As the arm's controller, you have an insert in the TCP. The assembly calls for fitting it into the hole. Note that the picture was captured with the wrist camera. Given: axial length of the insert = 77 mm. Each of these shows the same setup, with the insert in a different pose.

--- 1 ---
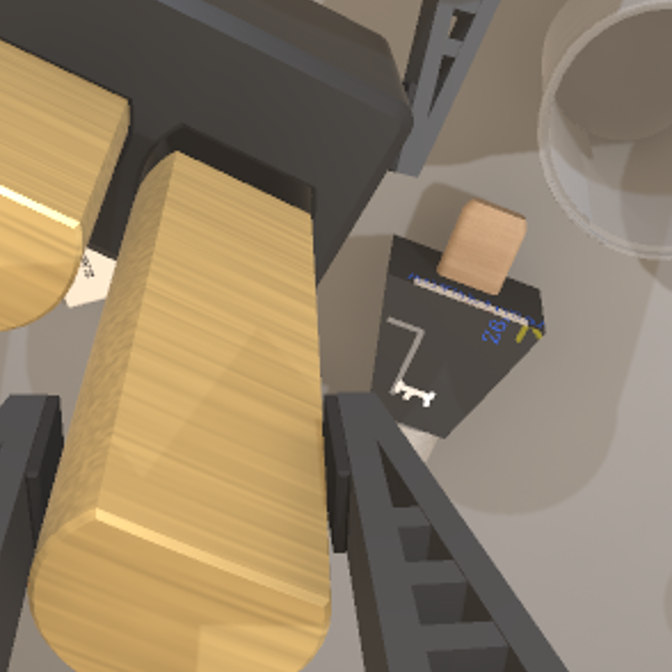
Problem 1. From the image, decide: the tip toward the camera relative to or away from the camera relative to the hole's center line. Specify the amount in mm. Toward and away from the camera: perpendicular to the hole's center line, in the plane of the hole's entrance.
Away, 0.1 mm
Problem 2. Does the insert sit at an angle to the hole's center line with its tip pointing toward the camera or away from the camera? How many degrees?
0.0 degrees
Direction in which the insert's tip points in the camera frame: [0.04, -0.42, 0.91]

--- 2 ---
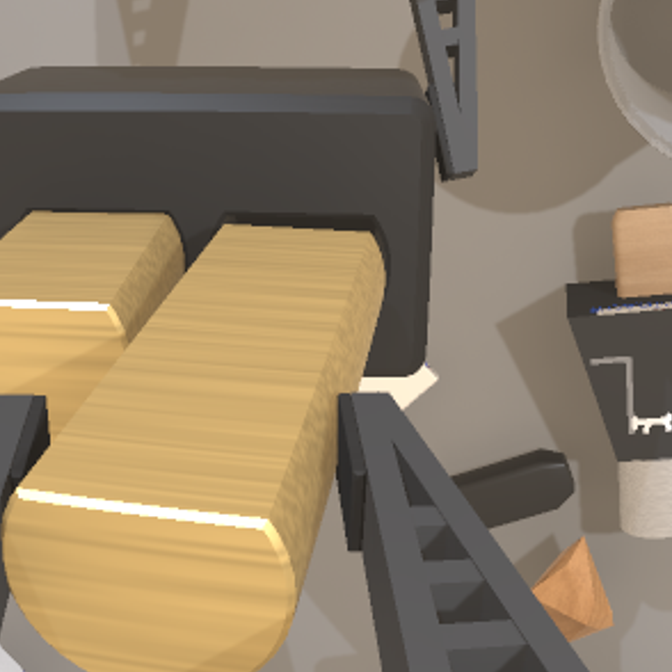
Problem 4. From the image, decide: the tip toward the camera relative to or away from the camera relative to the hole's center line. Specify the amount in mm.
0.0 mm
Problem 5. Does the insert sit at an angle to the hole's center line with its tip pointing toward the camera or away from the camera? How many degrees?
Toward, 3.4 degrees
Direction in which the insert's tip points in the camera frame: [0.22, -0.28, 0.94]

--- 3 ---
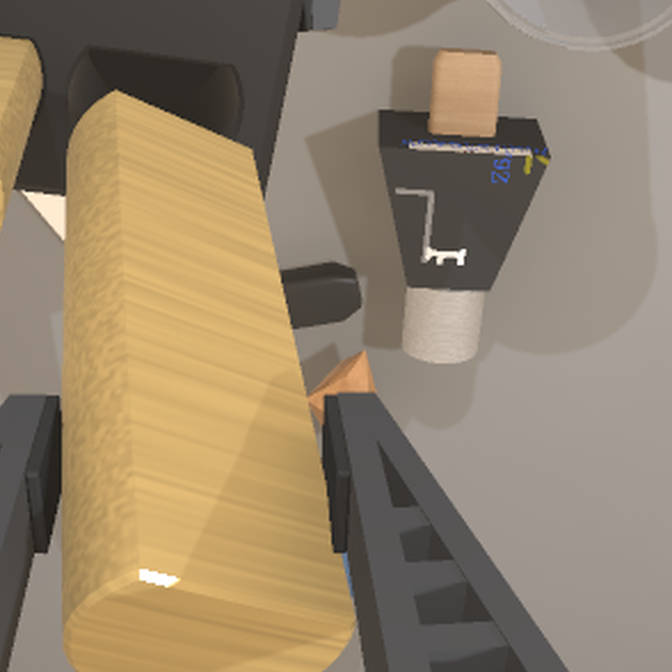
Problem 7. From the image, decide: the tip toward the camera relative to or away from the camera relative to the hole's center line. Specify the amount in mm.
Away, 1.6 mm
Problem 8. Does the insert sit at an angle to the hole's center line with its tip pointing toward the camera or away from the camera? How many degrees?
Toward, 9.0 degrees
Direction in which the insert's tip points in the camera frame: [-0.11, -0.59, 0.80]

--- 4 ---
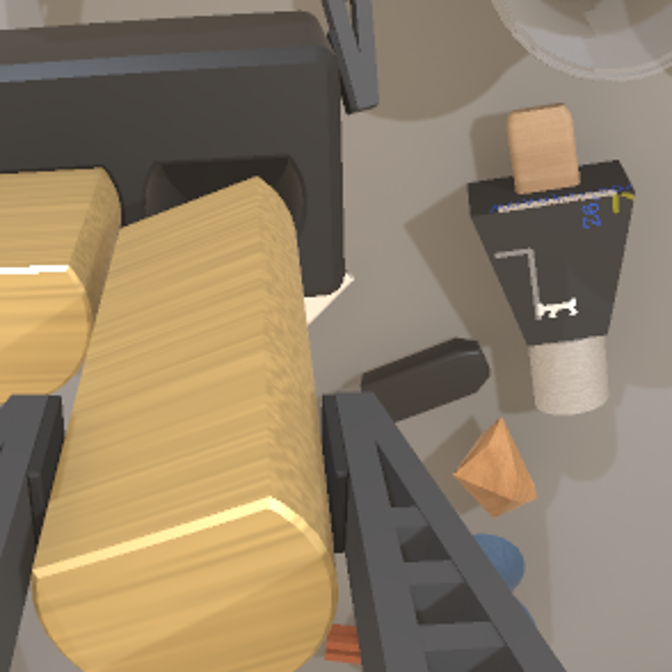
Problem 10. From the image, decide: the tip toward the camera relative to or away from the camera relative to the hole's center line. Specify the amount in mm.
Toward, 1.9 mm
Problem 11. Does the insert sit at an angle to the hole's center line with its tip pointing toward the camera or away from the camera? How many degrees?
Toward, 1.5 degrees
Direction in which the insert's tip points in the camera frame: [0.00, -0.36, 0.93]

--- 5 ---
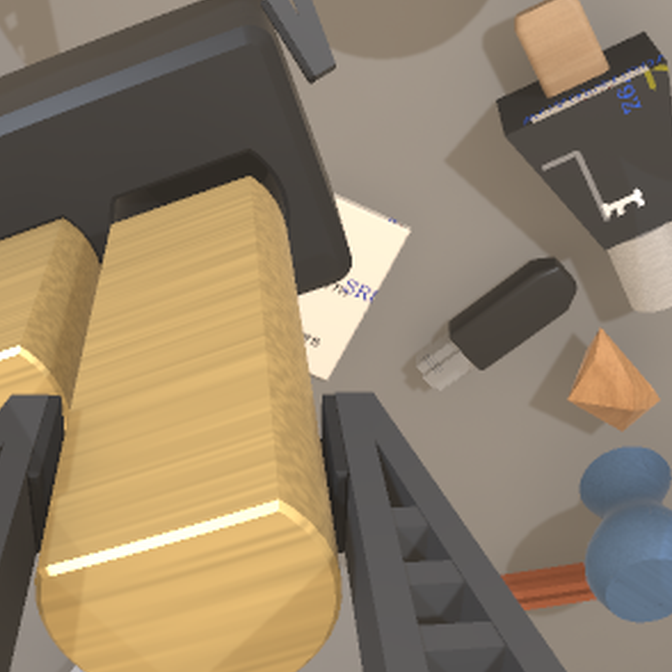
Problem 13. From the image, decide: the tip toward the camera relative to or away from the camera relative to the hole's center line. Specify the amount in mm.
Away, 0.1 mm
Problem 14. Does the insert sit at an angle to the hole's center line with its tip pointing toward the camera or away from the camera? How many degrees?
Toward, 0.4 degrees
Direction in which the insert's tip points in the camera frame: [-0.02, -0.37, 0.93]

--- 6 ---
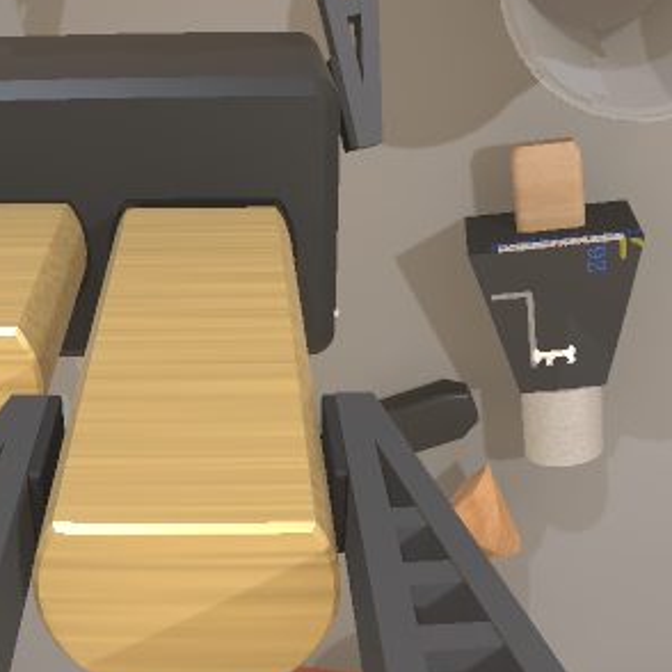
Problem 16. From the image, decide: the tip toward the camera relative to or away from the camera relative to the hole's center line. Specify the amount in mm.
0.0 mm
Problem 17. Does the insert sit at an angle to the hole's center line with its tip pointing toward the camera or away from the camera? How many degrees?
0.0 degrees
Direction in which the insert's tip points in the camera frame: [-0.01, -0.34, 0.94]

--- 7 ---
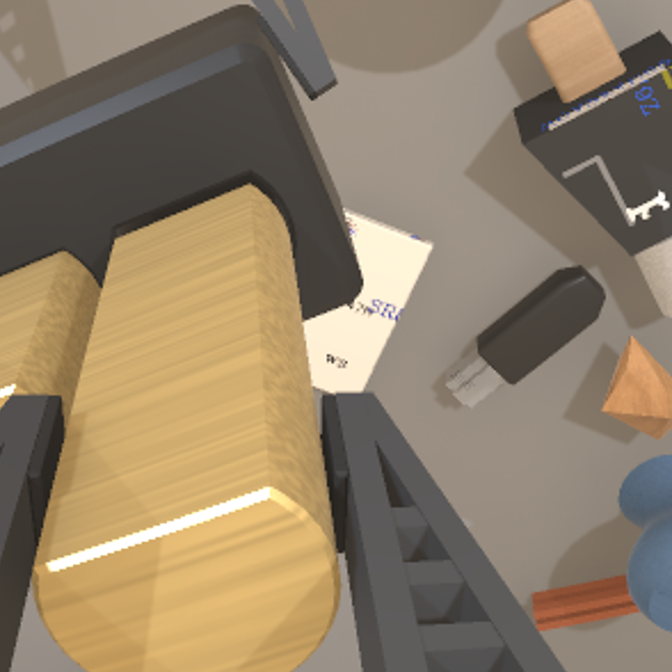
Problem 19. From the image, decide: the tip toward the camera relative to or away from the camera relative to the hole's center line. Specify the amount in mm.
0.0 mm
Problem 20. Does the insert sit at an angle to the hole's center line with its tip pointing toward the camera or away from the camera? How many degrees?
Away, 0.1 degrees
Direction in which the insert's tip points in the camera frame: [-0.01, -0.34, 0.94]

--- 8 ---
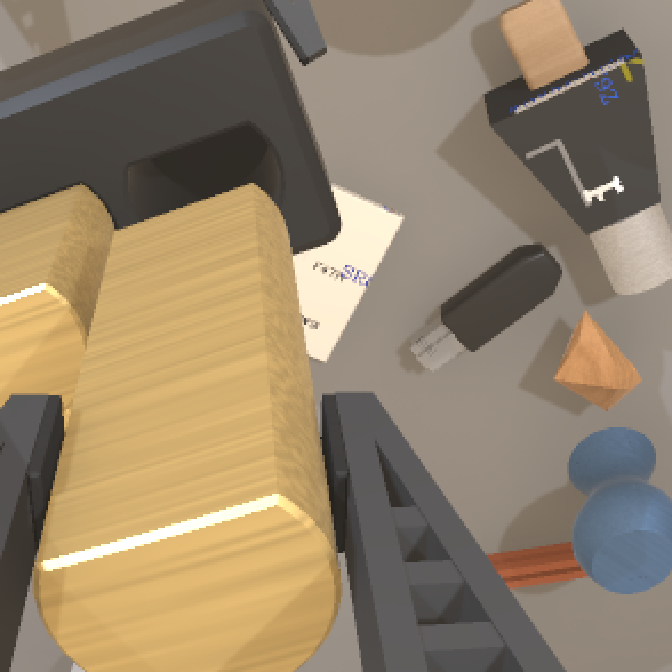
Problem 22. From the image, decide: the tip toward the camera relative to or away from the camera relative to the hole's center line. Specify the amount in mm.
0.0 mm
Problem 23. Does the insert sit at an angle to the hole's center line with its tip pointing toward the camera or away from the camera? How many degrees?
0.0 degrees
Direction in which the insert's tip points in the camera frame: [-0.01, -0.35, 0.94]
